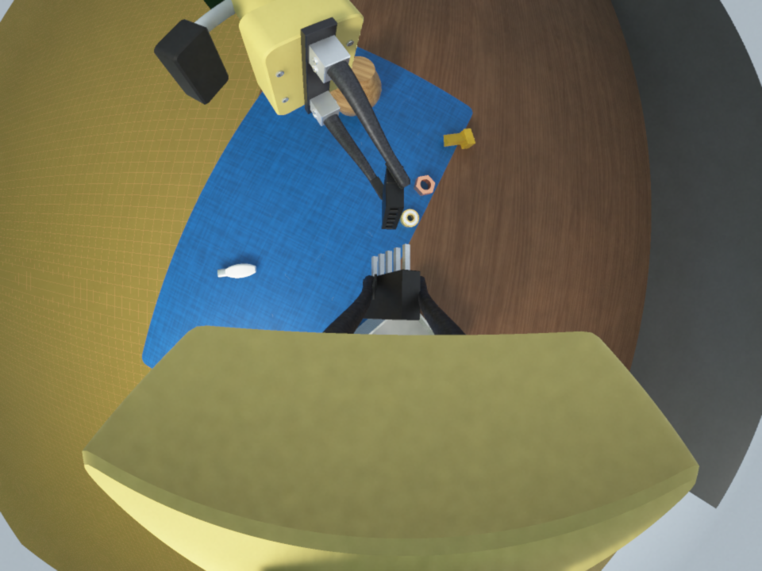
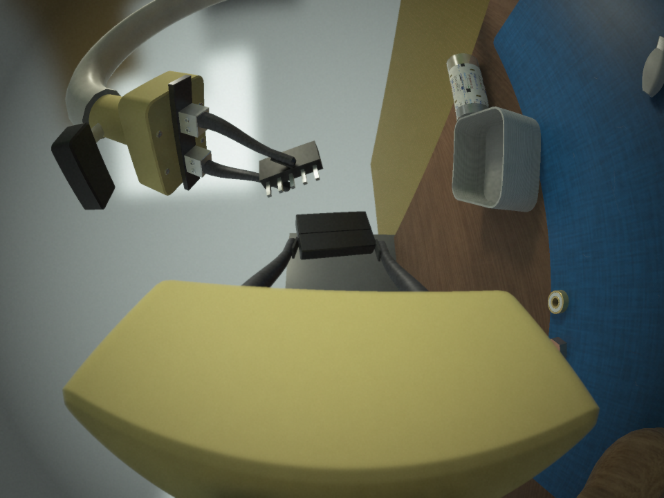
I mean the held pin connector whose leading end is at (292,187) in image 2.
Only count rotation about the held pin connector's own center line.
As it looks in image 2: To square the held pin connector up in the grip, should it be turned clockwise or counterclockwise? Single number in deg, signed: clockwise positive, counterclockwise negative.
29
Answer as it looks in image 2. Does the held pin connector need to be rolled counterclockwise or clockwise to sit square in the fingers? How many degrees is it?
clockwise, 29°
